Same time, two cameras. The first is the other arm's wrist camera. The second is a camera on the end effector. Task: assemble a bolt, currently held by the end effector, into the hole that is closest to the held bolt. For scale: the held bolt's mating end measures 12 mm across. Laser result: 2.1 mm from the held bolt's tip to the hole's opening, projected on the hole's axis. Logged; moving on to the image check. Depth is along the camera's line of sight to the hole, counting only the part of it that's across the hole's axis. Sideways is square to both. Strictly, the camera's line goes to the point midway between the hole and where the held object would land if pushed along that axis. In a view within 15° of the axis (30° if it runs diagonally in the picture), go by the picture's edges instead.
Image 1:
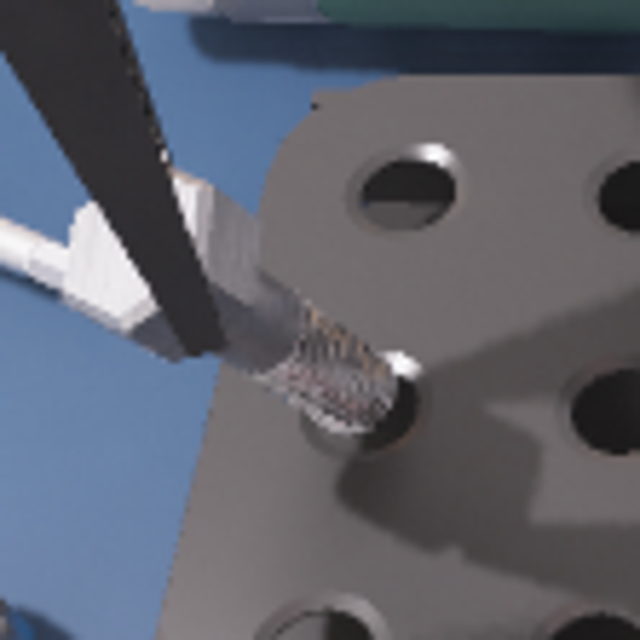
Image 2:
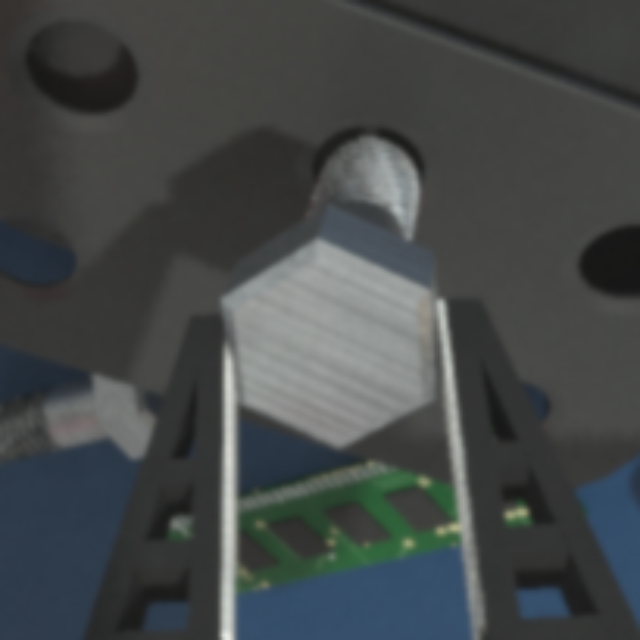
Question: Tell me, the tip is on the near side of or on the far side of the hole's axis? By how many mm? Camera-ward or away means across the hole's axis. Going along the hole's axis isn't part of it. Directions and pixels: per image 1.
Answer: Far side, 0.4 mm
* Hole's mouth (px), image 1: (366, 405)
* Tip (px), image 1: (359, 394)
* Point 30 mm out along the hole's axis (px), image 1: (300, 260)
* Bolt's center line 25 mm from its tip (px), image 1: (236, 311)
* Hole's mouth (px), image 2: (367, 174)
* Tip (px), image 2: (369, 184)
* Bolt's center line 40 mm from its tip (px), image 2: (331, 339)
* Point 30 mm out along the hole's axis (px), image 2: (350, 362)
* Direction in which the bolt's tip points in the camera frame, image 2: [0.21, -0.50, 0.84]
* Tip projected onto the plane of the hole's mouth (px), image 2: (370, 173)
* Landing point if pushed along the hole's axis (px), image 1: (363, 403)

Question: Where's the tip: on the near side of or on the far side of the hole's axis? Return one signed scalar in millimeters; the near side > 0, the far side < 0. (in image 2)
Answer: 0.2
